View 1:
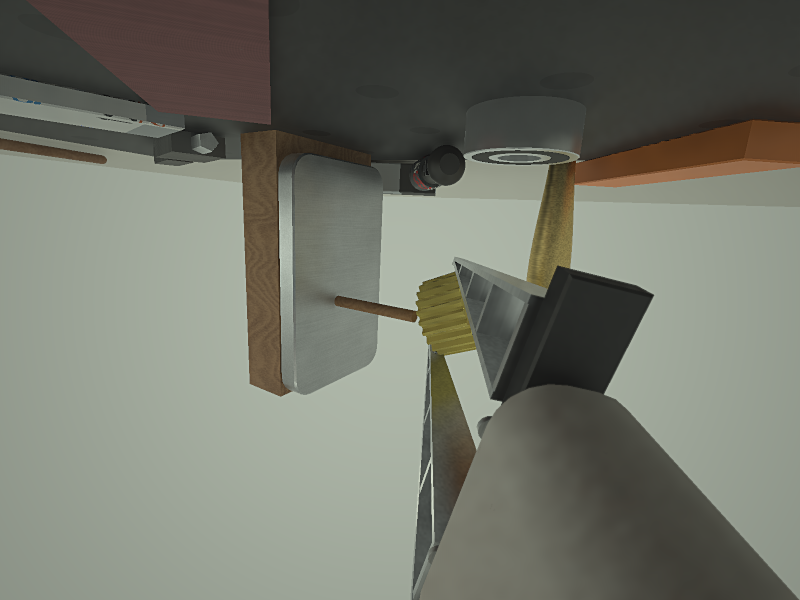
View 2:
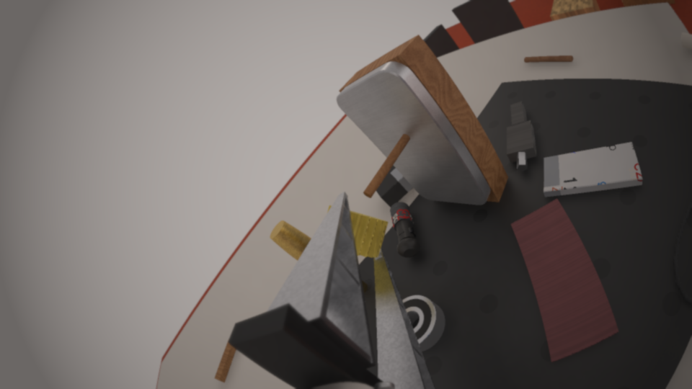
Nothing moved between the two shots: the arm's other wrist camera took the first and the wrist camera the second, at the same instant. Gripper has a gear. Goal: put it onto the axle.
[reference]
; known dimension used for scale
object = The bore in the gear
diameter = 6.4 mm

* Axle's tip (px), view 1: (414,316)
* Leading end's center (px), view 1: (436,317)
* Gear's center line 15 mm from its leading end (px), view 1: (464,310)
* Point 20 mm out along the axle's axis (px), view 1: (451,324)
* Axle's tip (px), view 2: (367,195)
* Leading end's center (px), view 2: (358,213)
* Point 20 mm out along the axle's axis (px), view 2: (348,221)
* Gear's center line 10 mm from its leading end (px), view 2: (354,229)
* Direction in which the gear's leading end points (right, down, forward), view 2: [0.27, -0.96, 0.04]
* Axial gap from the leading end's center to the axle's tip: 12.5 mm
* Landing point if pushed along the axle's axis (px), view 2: (369,197)
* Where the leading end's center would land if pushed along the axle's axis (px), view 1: (414,313)
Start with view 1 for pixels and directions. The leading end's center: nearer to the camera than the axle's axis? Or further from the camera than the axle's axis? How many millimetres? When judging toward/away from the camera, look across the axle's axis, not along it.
Nearer, 1.3 mm
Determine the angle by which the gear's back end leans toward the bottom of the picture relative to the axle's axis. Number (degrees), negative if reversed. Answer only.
-23
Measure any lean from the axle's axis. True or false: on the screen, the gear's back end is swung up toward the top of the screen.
True
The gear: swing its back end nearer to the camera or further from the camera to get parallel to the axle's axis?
Further
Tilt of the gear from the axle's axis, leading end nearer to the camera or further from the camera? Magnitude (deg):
Further, 4°
